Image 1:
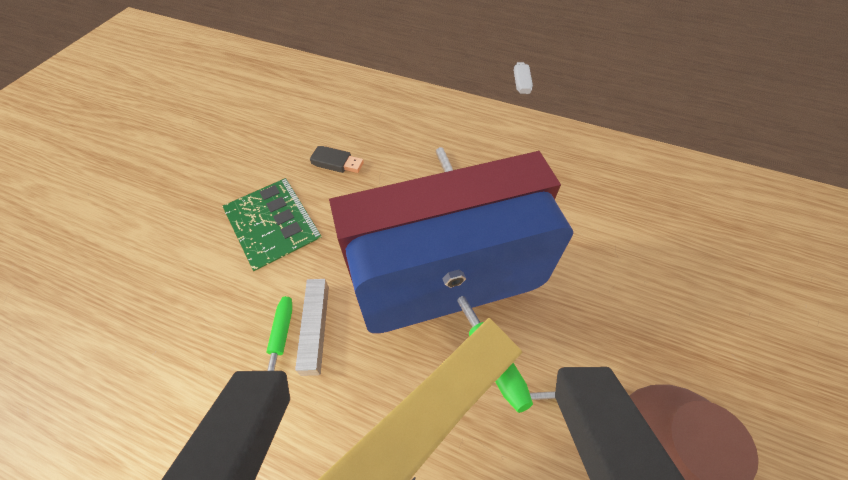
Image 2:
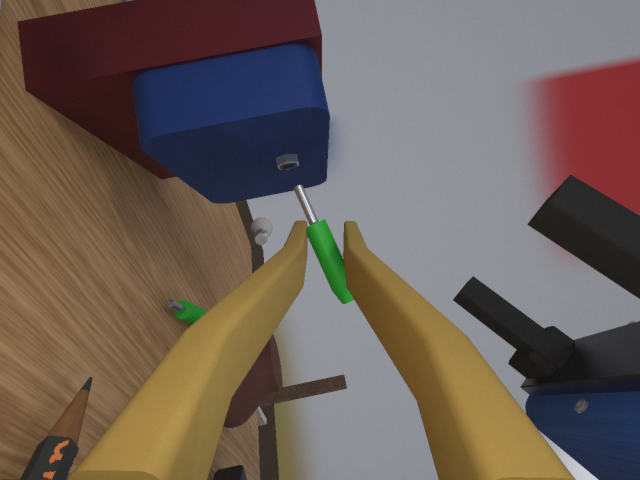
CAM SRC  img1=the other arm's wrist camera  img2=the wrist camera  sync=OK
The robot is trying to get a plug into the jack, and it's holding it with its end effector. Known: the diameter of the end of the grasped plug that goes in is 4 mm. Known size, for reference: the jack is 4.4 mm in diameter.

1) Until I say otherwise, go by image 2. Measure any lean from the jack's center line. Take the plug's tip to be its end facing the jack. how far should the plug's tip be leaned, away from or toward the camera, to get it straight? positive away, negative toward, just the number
+5°

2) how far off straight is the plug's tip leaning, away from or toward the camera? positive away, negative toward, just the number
-5°

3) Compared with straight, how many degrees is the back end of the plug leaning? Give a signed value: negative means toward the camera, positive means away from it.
+5°

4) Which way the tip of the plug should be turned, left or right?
It should be turned to the right.

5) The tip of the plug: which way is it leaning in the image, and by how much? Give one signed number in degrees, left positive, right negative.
13°

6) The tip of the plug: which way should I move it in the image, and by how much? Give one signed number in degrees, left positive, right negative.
-13°

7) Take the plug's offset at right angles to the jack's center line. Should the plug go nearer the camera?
No

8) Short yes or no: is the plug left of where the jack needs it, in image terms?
No

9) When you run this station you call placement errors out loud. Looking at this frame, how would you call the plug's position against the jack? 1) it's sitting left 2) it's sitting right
2

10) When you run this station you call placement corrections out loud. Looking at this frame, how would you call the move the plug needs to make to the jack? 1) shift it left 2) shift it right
1
